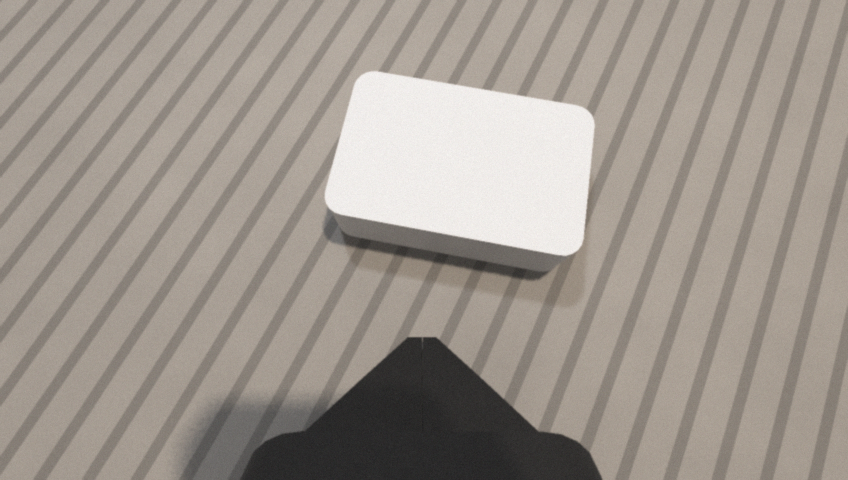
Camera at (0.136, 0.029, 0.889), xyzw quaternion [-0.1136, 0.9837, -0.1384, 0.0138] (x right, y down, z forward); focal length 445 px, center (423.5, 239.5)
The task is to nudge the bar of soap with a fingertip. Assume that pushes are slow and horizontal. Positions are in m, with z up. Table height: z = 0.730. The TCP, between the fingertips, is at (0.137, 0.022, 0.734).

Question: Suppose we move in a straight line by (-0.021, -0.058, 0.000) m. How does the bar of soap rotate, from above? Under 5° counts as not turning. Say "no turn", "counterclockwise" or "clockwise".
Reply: counterclockwise

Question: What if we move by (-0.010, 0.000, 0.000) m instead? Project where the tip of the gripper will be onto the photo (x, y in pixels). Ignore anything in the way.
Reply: (450, 352)

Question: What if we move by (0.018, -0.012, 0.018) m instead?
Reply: (373, 291)

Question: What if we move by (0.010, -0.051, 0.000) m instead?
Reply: (427, 201)
